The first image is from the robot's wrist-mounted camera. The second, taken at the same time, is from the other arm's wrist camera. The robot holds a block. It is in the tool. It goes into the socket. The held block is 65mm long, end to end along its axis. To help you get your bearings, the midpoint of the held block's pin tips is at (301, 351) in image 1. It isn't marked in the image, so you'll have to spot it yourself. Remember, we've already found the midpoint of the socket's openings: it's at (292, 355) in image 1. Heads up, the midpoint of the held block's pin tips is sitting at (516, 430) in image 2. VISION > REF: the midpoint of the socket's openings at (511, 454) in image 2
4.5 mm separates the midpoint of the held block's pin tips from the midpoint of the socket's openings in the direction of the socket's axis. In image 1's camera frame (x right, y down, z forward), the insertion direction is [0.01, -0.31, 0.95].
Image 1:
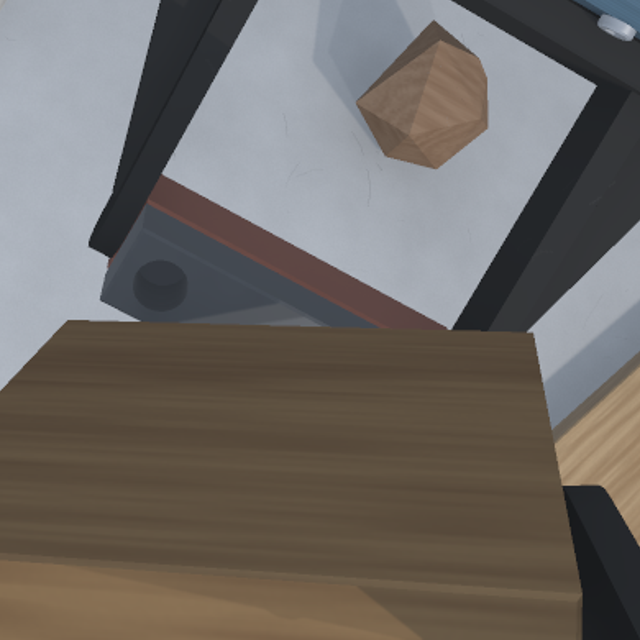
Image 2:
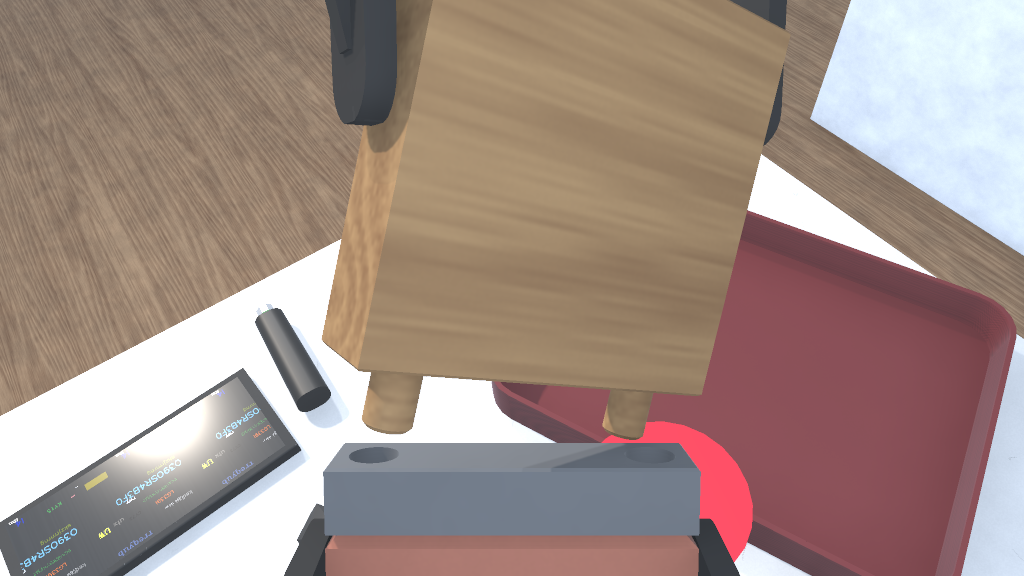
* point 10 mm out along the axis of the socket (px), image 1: (297, 391)
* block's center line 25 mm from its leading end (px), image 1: (273, 431)
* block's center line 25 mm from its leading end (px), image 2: (555, 258)
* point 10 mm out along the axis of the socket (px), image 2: (511, 387)
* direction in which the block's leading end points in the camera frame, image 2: [-0.21, 0.97, 0.09]
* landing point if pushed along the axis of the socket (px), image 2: (516, 461)
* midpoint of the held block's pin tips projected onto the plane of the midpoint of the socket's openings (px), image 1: (299, 335)
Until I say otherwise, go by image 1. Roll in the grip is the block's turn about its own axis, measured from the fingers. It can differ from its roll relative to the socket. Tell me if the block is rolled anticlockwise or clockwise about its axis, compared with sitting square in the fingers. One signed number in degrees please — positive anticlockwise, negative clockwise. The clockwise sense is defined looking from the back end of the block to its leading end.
1.0
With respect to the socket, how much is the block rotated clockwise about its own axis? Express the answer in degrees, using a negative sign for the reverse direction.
-32.6
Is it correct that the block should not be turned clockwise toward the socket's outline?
No
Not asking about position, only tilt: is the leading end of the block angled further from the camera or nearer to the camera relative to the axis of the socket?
further
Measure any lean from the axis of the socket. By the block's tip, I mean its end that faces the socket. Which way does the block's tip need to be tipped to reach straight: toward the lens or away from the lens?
Toward the lens, by 7.4°.
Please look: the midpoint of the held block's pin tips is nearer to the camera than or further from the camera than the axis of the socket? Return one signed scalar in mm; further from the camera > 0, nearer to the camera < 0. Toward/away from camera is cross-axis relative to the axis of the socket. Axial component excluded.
-2.7
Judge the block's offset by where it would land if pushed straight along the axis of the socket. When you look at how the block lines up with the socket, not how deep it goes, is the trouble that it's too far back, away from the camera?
No
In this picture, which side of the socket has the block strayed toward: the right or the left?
It has strayed toward the right.
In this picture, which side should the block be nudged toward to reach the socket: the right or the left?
It should be nudged toward the left.
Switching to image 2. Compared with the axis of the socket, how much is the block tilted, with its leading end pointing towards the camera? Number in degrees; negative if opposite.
0.5
